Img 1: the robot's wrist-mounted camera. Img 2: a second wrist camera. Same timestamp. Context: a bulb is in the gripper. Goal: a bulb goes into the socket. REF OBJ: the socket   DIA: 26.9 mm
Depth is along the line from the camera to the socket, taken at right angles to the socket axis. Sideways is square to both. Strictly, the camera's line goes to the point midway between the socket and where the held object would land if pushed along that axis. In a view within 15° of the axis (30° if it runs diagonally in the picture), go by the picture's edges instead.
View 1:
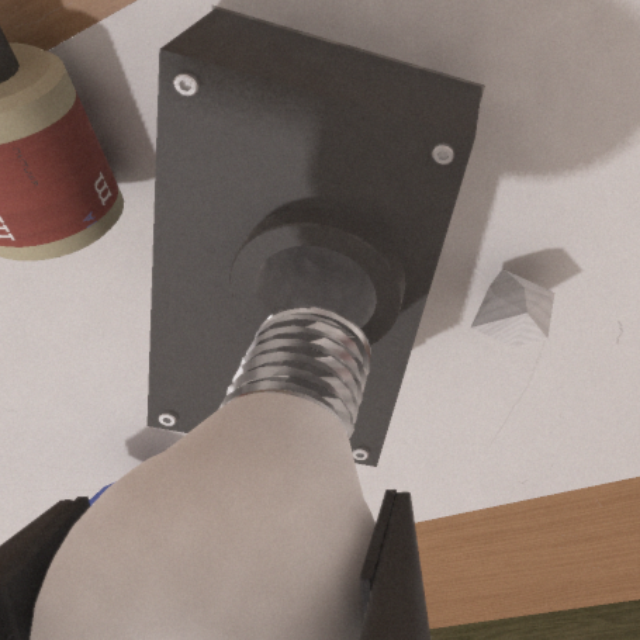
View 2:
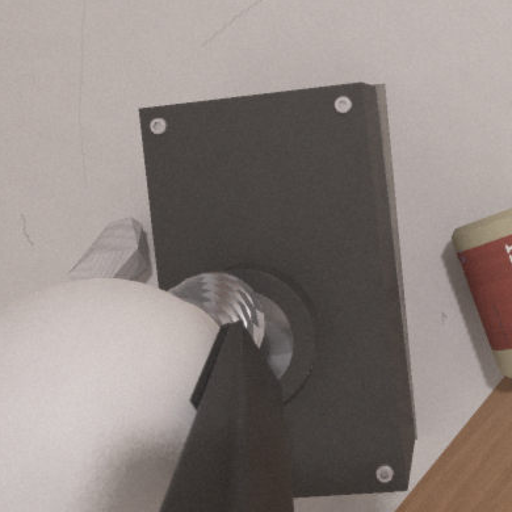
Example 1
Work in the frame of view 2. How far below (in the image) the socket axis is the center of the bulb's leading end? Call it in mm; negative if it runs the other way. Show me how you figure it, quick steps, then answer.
Leading end at (217, 320), socket at (243, 341)
Gap along the axis ≈ 7.8 mm
Pushed straight in, it lands at (228, 311)
Its miss has a component of 30.2 px up in the image
Scale that way ≈ 3.8 px/mm
Offset = 30.2 / 3.8 = 7.9 mm
=> -7.9

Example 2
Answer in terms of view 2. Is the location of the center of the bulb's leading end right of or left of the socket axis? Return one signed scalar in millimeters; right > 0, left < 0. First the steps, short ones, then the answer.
Leading end at (217, 320), socket at (243, 341)
Gap along the axis ≈ 7.8 mm
Pushed straight in, it lands at (228, 311)
Its miss has a component of 14.1 px left
Scale that way ≈ 3.71 px/mm
Offset = 14.1 / 3.71 = 3.8 mm
=> -3.8

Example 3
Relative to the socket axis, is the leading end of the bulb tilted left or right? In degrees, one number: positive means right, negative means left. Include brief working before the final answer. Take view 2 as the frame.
Leading end at (217, 320)
50 mm back along its center line: (107, 414)
If it were straight, that would be at (107, 414)
The difference has a component of 0.0 px left
At about 5.54 px/mm, that's 0.0 / 5.54 = 0.0 mm
Its rear end leans asin(0.0 / 50) = 0° that way
=> 0

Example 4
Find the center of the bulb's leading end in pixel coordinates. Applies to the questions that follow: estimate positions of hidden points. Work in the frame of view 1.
(315, 347)

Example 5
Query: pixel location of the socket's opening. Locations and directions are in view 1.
(316, 294)

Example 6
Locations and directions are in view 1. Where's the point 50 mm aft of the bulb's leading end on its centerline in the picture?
(237, 559)

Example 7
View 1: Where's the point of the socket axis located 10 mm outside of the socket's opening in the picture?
(304, 323)

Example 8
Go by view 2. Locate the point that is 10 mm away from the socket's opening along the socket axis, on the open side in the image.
(229, 356)

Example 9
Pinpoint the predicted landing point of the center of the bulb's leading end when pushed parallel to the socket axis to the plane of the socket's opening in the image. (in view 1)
(323, 324)
